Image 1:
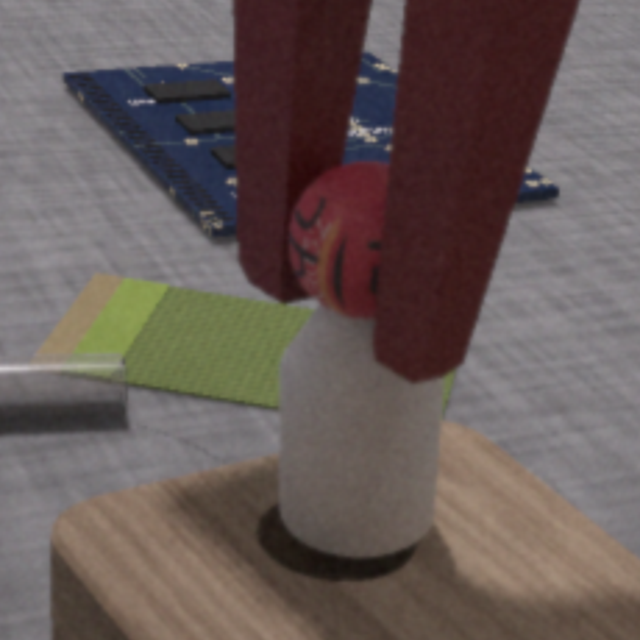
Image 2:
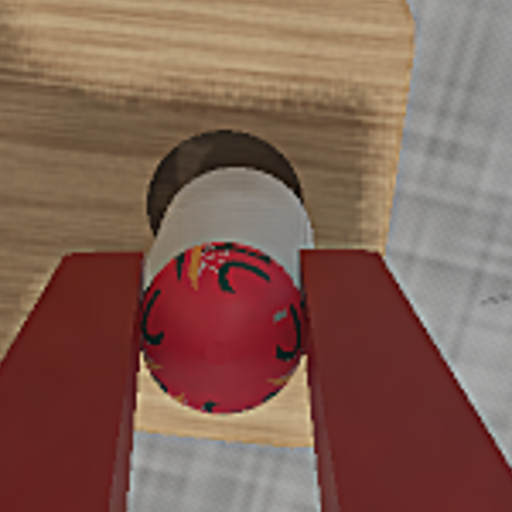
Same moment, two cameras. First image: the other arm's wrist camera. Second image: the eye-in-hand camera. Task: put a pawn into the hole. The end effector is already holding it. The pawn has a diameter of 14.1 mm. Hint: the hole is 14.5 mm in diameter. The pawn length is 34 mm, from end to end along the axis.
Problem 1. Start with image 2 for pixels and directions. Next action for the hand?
Tilt the pawn's back end 6.3 degrees away from the viewer, pivoting on its leading end. Move the pawn 1.2 mm to the left and 3.1 mm toward the viewer. Then guide it straight in.
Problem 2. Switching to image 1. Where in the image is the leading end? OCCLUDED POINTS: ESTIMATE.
x=357, y=512
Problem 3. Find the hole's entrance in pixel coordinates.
x=336, y=535
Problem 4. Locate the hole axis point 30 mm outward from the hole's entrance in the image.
x=368, y=225
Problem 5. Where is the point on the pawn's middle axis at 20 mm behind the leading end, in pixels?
x=363, y=323
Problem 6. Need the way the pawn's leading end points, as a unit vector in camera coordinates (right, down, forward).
[-0.02, 0.78, 0.62]
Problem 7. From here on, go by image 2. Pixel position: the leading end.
x=236, y=241
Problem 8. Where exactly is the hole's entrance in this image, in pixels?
x=224, y=205
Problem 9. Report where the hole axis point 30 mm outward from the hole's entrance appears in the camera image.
x=219, y=333
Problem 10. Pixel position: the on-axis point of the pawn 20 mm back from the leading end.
x=227, y=299
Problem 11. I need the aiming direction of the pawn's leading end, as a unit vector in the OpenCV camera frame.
[0.04, -0.14, 0.99]
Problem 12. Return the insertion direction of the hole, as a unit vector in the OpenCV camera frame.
[0.00, -0.25, 0.97]
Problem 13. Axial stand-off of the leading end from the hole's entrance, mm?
0.9 mm
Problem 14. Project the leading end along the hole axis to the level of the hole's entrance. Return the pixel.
x=236, y=238
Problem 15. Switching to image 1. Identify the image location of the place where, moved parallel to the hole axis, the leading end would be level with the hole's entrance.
x=356, y=520
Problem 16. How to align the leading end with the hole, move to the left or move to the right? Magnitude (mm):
1.6 mm left
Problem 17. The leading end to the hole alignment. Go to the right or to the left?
Left
